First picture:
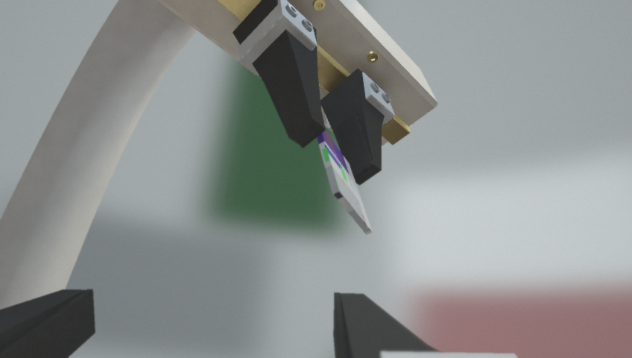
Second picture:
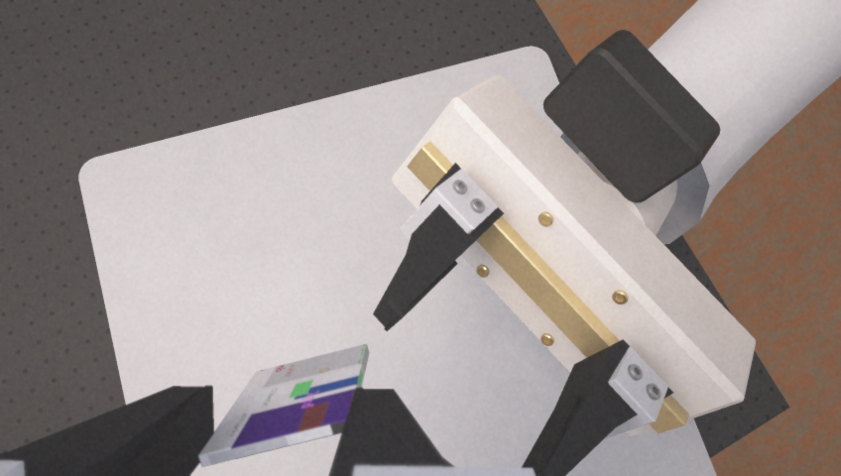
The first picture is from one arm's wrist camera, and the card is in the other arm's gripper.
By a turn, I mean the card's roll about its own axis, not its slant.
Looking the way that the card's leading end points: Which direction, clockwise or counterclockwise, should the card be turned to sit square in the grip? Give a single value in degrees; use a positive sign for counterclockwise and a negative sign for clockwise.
-15

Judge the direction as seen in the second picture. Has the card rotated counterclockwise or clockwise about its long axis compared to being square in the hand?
counterclockwise

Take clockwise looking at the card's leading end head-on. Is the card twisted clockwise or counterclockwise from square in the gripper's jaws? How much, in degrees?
clockwise, 15°
